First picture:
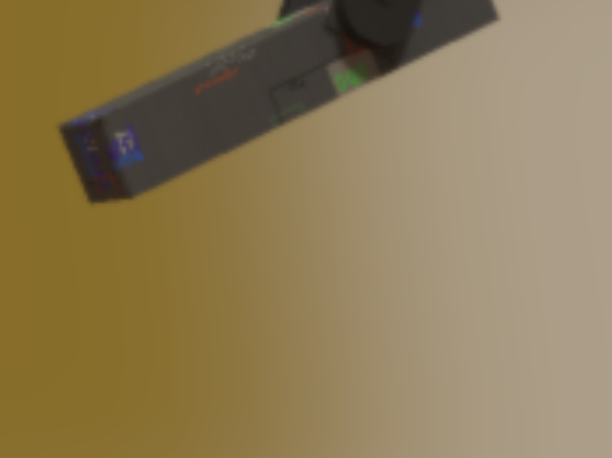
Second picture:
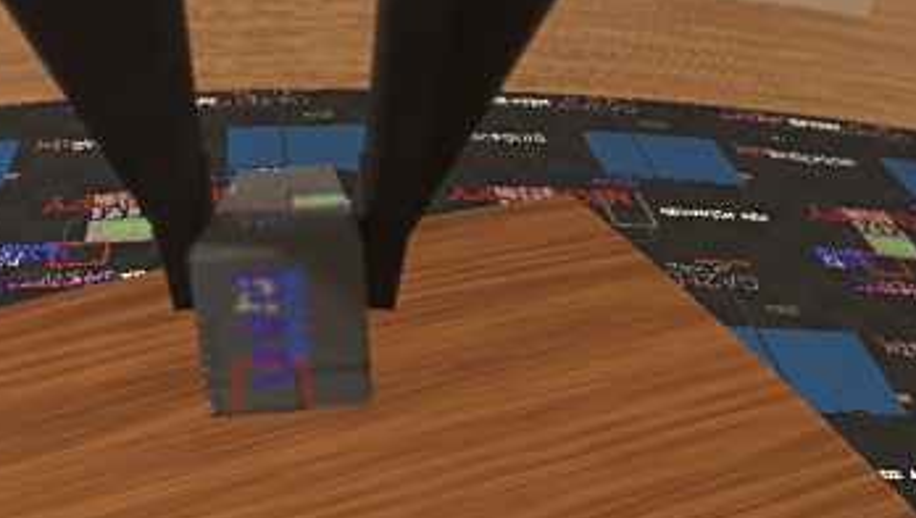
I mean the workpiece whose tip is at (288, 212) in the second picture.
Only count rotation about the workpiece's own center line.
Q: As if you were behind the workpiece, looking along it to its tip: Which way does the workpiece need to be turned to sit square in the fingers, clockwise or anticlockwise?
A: clockwise

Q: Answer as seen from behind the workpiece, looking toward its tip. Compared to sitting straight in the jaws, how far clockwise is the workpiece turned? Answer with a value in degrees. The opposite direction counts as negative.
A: -4.7

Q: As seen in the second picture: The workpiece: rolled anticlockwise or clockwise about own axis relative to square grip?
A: anticlockwise
